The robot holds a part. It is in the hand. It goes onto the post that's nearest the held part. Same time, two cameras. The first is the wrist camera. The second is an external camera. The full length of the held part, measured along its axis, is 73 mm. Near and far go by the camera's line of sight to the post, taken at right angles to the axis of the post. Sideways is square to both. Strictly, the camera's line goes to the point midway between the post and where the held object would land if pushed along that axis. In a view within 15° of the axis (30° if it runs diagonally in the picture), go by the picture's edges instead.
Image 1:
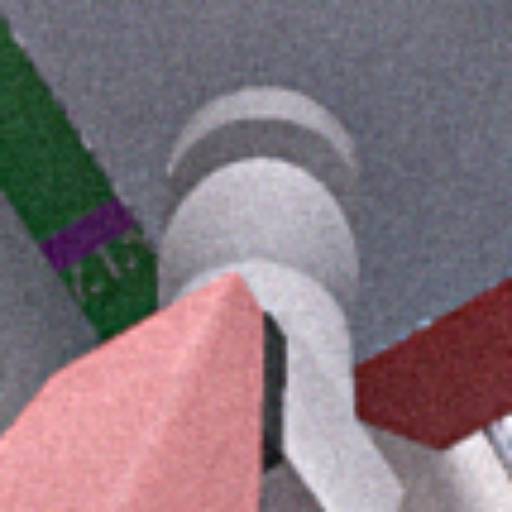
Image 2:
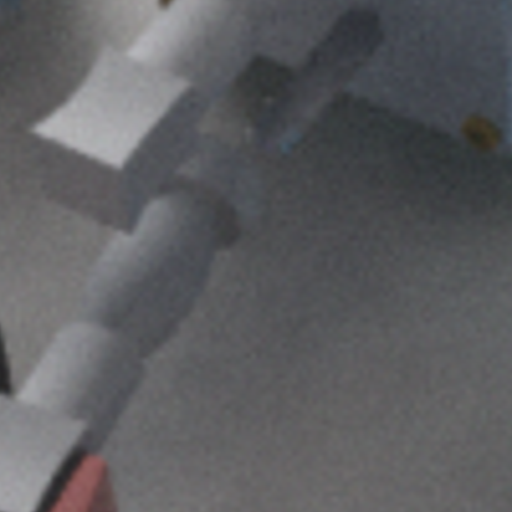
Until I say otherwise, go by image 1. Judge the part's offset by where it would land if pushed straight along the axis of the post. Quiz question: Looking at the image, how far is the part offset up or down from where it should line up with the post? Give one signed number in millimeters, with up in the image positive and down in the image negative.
+3 mm
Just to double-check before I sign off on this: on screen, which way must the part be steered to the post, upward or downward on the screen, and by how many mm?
Downward, 3 mm
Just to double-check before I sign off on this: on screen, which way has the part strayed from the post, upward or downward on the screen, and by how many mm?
Upward, 3 mm
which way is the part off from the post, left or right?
left
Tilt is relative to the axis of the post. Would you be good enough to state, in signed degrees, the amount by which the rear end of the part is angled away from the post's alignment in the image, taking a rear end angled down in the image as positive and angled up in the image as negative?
+6°
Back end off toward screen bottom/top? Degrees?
Toward screen bottom, 6°
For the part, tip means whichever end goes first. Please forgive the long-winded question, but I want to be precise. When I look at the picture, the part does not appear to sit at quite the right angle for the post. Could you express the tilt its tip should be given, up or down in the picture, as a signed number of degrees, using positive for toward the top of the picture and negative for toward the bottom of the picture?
-6°
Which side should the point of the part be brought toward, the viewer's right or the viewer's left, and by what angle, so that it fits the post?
The viewer's right, 2°
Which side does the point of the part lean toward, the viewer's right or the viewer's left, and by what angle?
The viewer's left, 2°
